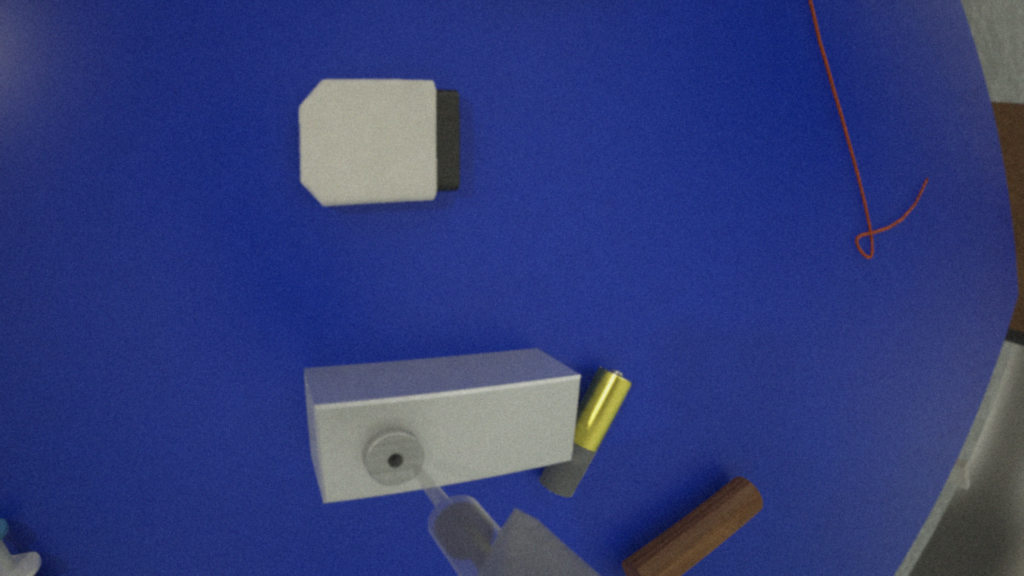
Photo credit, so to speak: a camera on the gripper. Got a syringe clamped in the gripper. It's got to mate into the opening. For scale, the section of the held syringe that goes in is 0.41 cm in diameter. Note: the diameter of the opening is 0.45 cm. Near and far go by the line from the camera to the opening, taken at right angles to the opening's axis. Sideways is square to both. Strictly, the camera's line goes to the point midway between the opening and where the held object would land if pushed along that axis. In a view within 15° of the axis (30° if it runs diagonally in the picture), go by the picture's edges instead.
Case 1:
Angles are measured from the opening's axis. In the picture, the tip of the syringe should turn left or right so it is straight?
right

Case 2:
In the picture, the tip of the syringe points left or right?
left

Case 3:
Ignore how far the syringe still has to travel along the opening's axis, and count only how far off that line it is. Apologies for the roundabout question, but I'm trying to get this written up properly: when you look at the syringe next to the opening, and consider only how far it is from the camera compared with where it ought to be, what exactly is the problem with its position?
It's too far from the camera

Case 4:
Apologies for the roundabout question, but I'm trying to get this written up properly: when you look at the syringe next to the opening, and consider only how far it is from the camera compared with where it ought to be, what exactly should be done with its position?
Move it closer to the camera

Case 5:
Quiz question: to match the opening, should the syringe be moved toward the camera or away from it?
Toward it

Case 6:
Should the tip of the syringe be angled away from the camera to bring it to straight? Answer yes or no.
no

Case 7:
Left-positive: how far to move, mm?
4.0 mm
